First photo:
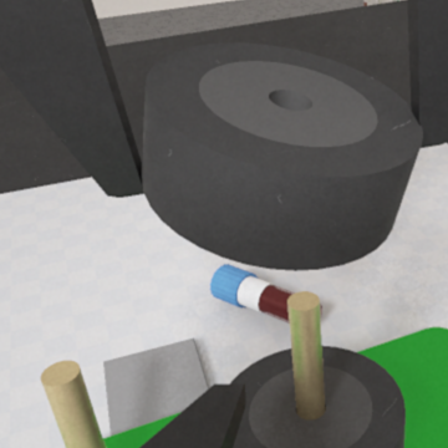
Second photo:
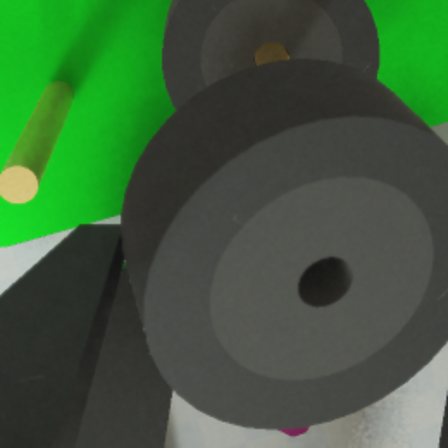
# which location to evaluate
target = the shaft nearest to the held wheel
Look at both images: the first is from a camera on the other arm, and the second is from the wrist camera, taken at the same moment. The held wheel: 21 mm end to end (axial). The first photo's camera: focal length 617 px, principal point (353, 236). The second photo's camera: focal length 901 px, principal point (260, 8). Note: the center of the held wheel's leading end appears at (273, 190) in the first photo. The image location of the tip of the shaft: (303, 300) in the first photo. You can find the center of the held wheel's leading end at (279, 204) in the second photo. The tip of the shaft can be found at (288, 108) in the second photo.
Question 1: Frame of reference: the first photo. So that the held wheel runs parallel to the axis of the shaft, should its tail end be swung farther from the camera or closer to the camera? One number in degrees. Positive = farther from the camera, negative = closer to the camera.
8

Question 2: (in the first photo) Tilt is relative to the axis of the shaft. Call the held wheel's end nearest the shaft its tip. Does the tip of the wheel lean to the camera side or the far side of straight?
It leans to the far side, by 8°.

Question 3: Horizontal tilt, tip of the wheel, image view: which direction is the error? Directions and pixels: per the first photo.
Left

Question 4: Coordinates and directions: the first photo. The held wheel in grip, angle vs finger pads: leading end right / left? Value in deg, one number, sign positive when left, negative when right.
17

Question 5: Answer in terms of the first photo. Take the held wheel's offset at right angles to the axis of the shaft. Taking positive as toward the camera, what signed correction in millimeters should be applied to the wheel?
-5.5 mm

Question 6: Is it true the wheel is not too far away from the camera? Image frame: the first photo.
Yes

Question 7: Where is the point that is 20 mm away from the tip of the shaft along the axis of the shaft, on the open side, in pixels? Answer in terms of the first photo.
(298, 230)

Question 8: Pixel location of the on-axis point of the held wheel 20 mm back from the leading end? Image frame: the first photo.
(290, 104)

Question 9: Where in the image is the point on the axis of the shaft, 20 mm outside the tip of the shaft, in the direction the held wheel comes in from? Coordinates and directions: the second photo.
(300, 144)

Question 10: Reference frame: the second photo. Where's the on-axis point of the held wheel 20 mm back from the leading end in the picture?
(323, 278)

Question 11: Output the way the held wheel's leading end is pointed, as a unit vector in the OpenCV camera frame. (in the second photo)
[-0.30, -0.34, 0.89]

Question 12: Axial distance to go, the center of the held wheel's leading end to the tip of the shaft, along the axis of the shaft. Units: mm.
33.6 mm

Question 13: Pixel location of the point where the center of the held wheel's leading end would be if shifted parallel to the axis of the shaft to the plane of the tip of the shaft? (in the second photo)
(263, 133)

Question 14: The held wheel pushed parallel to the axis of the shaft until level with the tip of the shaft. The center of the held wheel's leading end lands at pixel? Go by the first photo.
(284, 316)
